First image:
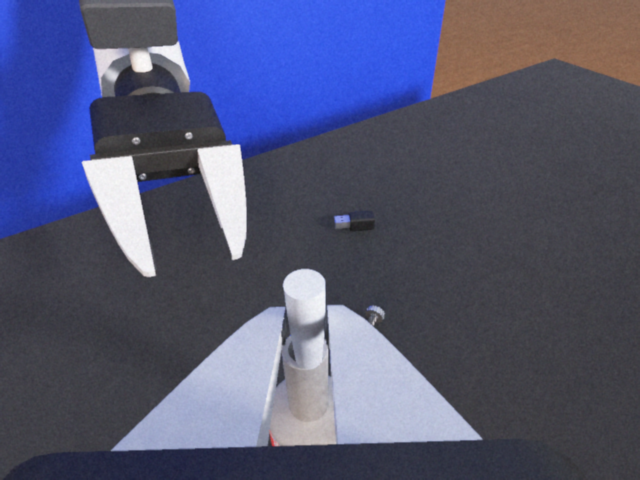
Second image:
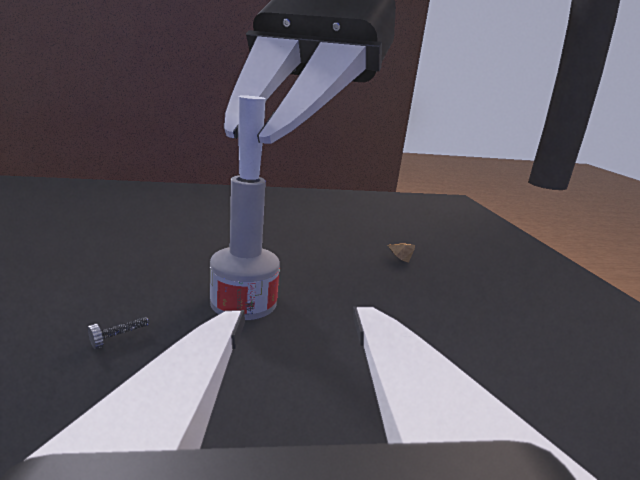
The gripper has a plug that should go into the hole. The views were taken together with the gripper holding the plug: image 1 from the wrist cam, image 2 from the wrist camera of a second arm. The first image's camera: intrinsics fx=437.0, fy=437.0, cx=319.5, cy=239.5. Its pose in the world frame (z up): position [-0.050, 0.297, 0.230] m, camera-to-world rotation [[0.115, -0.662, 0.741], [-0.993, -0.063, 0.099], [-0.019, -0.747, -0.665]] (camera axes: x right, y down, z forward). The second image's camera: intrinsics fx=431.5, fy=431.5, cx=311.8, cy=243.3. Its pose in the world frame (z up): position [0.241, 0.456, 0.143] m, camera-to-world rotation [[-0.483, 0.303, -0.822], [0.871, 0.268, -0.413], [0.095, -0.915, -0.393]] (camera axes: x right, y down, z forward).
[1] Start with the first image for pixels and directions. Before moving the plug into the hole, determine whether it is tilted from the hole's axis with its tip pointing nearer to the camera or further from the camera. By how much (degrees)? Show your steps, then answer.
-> If it were straight, the plug would be seen about 33° from end-on
It's seen about 34° from end-on
Its back end leans 34 - 33 = 1° further from the camera, so its tip points nearer to the camera
Final answer: 1° nearer

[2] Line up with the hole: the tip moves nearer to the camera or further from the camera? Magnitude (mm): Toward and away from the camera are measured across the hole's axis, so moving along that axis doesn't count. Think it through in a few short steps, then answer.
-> The first image: tip at (308, 357), hole at (304, 349)
The second image: tip at (249, 177), hole at (248, 179)
Let g be the gap along the axis, d the offset away from the first image's camera, and s the offset to the right in the first image
s ≈ 1.5 mm
In the first image it looks -3.5 mm out along the axis: 0.57 g + 0.82 d - 0.01 s = -3.5
In the second image it looks 1.4 mm out along the axis: 0.96 g - 0.24 d + 0.11 s = 1.4
Solving: g = 0.2 mm, d = -4.4 mm
Final answer: 4.4 mm further
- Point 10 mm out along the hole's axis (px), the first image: (303, 334)
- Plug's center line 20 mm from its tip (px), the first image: (306, 326)
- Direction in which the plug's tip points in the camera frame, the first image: [0.02, 0.75, 0.66]
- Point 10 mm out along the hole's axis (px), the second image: (249, 161)
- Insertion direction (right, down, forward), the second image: [-0.09, 0.91, 0.39]
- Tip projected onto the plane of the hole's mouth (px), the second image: (249, 177)
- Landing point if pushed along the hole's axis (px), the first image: (308, 357)
